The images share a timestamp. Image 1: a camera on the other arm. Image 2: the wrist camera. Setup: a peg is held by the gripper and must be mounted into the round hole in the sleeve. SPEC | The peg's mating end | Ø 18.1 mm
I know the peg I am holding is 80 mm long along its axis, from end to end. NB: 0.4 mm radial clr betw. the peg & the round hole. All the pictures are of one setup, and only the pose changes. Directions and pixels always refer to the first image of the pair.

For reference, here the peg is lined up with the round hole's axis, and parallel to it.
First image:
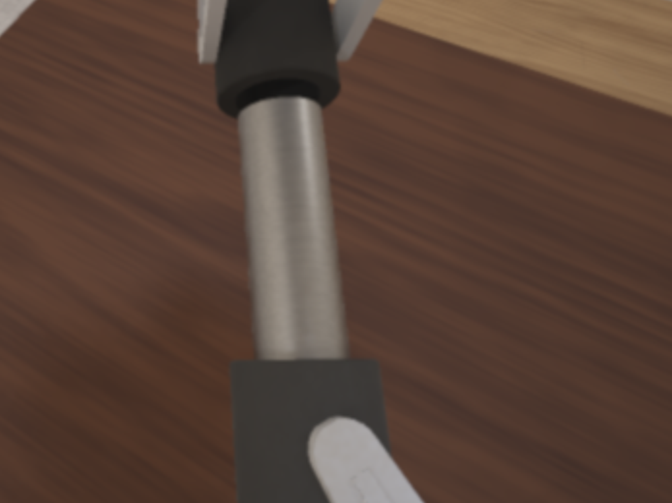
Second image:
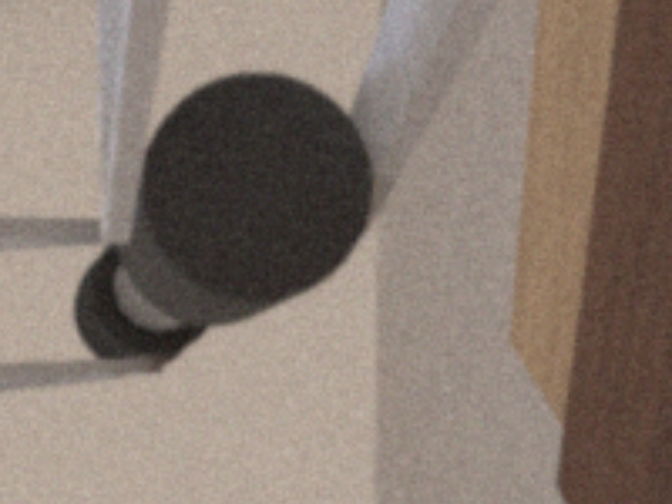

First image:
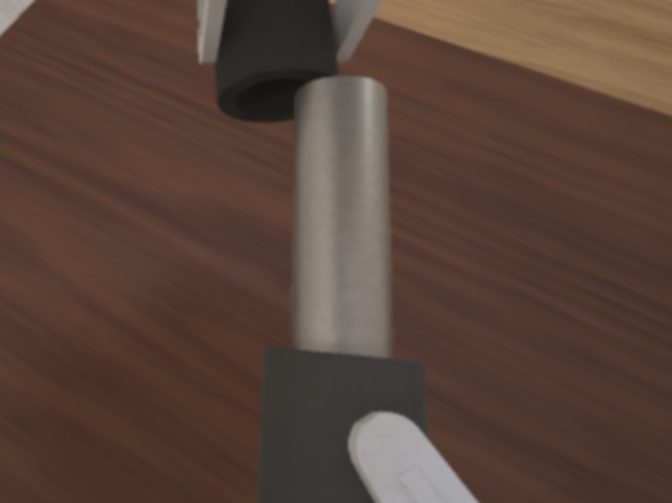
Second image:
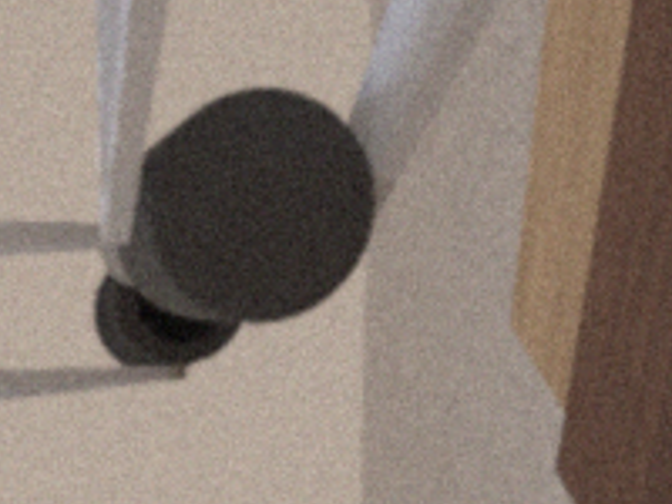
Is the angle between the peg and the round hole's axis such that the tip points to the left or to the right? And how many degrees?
6 degrees right

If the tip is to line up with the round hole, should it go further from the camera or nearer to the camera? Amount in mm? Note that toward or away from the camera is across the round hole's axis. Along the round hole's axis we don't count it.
4.6 mm further
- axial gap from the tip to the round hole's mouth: 3.7 mm

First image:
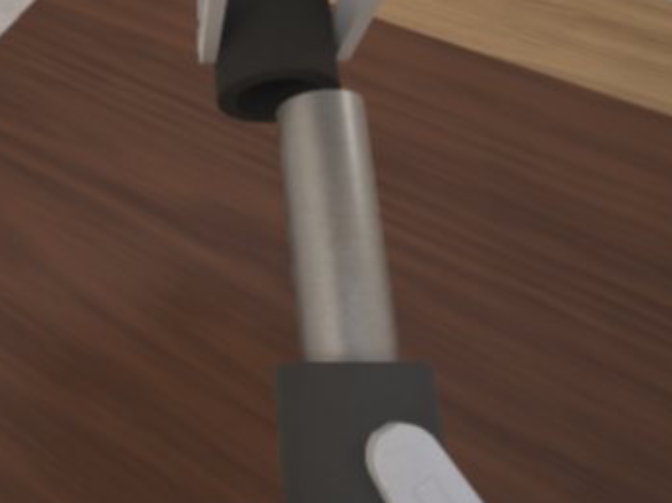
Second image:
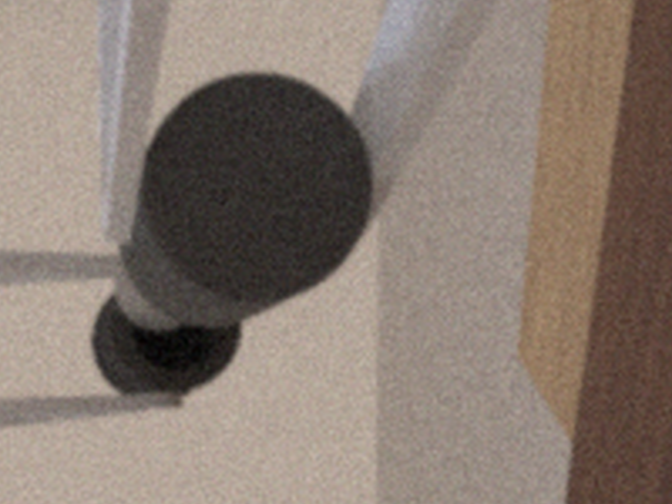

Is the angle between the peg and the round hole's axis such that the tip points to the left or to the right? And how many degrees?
0 degrees

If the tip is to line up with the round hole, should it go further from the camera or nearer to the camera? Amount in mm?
1.8 mm further
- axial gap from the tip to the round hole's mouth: 4.7 mm

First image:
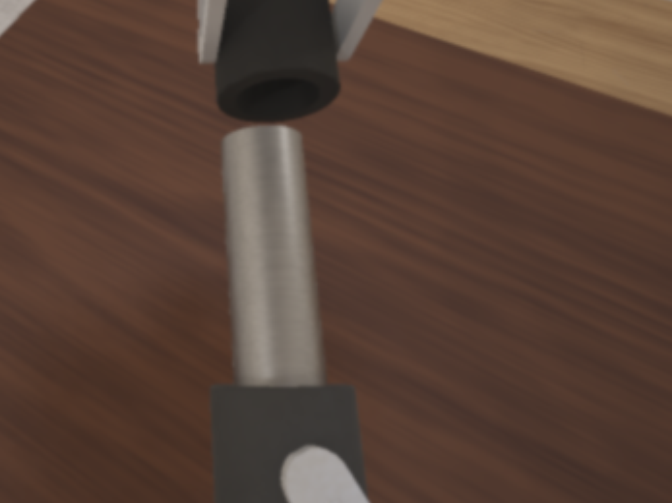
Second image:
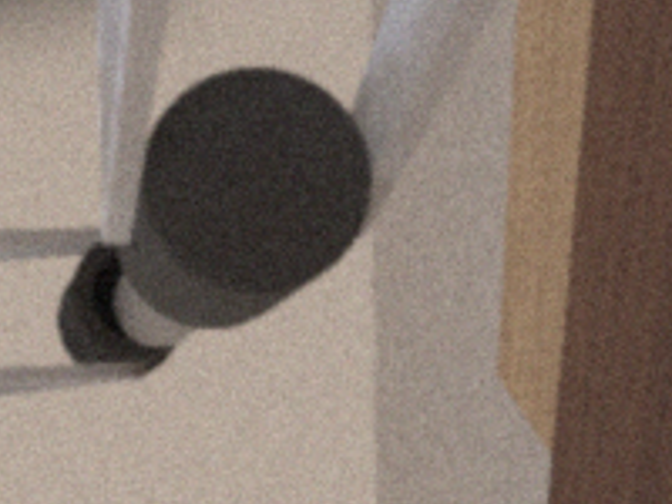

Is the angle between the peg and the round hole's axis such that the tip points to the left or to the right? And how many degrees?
0 degrees

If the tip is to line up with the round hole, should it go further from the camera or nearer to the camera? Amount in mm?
2.8 mm nearer
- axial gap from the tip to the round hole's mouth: 8.9 mm

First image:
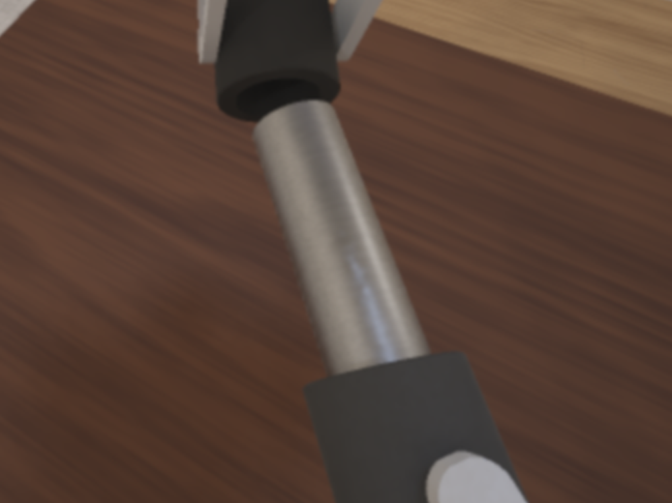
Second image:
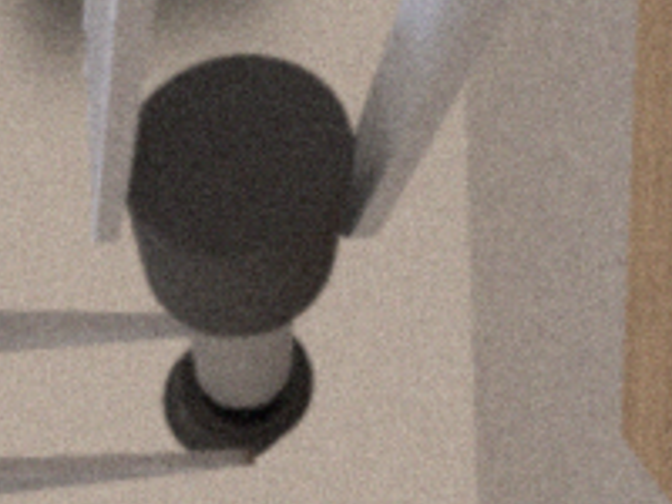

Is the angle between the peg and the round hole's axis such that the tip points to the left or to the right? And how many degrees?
12 degrees left

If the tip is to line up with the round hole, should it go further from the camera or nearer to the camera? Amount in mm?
1.2 mm further
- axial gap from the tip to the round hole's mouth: 7.5 mm
